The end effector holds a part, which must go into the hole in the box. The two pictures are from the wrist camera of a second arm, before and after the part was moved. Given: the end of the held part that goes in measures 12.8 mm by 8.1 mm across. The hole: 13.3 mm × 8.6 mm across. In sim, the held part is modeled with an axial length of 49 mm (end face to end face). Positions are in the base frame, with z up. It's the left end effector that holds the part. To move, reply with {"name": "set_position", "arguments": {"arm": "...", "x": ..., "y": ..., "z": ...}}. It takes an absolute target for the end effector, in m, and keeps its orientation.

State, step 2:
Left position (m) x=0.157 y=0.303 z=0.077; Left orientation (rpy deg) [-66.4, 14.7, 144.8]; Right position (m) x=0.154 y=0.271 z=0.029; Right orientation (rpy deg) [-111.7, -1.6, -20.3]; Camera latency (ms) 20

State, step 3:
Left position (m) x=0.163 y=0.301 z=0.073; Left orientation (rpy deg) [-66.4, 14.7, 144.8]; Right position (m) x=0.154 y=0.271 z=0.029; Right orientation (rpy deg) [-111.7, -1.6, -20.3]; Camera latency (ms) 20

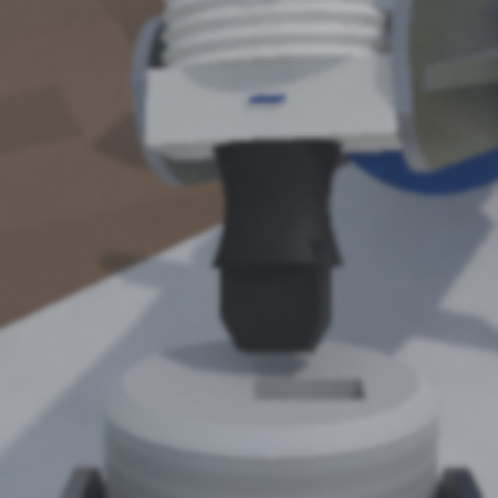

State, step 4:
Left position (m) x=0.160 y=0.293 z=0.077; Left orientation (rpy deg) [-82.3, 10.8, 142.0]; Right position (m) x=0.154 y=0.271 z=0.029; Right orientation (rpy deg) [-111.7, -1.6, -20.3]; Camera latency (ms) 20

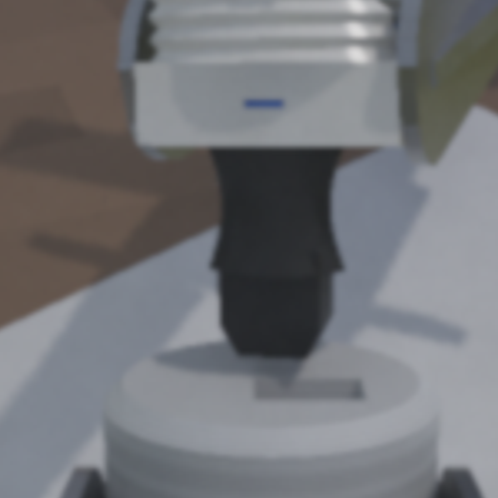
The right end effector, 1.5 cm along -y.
{"name": "set_position", "arguments": {"arm": "right", "x": 0.154, "y": 0.256, "z": 0.029}}
